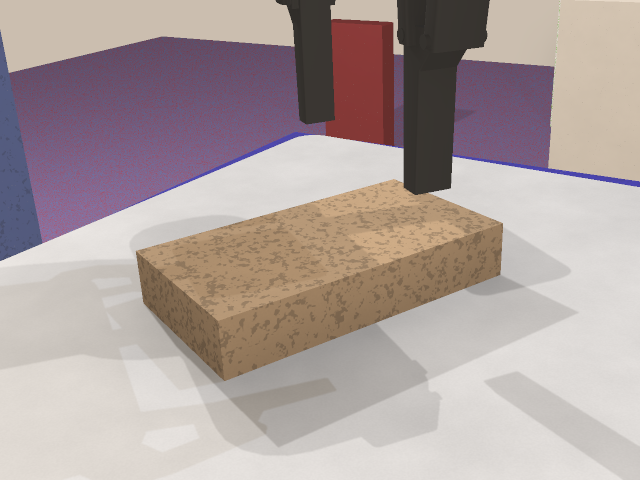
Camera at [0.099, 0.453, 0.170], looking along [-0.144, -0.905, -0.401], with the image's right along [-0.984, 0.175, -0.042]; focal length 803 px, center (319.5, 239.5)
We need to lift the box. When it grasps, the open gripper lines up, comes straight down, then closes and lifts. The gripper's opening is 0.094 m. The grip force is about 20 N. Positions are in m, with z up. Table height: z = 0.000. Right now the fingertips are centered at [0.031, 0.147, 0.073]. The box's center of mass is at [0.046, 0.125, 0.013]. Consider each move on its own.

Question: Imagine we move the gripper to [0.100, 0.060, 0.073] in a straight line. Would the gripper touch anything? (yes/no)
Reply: no

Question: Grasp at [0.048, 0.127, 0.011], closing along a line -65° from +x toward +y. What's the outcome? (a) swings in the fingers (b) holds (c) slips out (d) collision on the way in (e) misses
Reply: b

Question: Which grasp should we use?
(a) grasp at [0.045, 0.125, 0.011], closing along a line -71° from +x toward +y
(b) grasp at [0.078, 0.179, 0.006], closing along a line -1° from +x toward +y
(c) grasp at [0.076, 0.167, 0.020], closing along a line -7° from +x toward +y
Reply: (a)

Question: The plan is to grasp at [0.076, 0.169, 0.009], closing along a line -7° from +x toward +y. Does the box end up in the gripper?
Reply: No.

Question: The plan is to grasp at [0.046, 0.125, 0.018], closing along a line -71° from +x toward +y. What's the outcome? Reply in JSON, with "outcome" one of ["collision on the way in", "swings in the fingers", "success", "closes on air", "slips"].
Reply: {"outcome": "success"}

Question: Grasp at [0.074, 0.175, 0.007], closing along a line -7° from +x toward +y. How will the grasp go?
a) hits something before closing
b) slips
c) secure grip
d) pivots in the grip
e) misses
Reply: b

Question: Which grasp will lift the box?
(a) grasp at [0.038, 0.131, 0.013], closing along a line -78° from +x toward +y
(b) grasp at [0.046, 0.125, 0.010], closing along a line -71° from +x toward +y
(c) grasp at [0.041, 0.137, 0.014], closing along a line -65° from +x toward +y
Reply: (b)

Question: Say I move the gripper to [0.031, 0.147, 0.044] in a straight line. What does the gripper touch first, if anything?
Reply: Nothing
